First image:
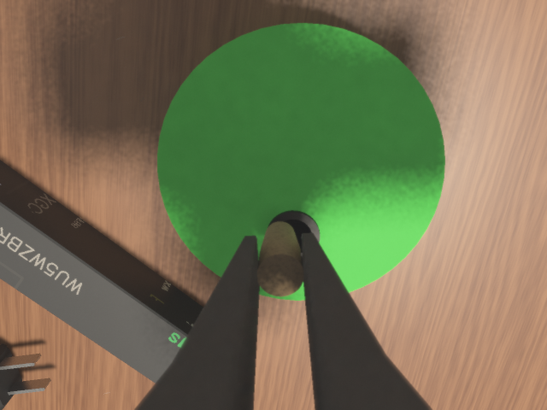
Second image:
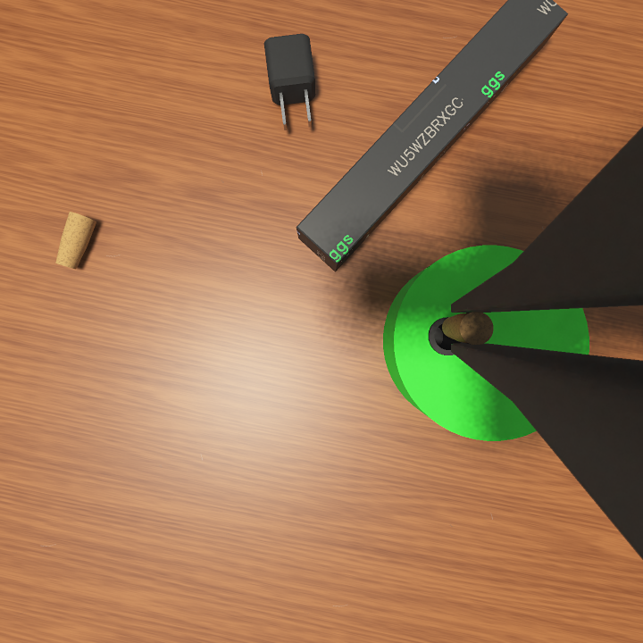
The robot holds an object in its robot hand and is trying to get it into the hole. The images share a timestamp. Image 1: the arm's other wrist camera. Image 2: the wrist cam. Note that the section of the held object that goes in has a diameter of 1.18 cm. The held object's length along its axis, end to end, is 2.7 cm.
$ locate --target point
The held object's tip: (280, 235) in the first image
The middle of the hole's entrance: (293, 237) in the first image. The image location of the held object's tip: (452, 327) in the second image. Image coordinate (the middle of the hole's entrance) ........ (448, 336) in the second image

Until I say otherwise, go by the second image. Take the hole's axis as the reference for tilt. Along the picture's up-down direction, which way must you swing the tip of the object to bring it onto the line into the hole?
Downward

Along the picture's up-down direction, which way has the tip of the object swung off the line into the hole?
Upward

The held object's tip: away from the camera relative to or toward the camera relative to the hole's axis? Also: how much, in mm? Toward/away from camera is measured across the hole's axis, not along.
Away, 1.7 mm

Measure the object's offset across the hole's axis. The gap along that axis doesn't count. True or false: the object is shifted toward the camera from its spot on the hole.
False

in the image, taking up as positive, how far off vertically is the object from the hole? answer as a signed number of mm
+3.9 mm

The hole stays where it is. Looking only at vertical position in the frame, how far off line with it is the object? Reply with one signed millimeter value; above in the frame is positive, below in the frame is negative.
+3.9 mm

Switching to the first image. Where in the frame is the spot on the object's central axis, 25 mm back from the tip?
(280, 272)

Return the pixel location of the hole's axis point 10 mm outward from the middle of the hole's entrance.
(292, 250)

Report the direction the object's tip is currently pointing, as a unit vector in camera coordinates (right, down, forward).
[0.01, -0.34, 0.94]

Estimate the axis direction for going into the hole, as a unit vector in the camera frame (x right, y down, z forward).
[0.05, -0.34, 0.94]

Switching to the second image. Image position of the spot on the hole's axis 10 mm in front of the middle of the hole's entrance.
(456, 336)

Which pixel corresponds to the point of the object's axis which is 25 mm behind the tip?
(474, 328)

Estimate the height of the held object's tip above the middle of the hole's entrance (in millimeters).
1.4 mm

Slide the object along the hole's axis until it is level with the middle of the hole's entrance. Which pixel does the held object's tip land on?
(451, 327)

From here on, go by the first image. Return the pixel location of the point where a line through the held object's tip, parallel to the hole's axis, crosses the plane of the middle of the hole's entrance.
(280, 233)
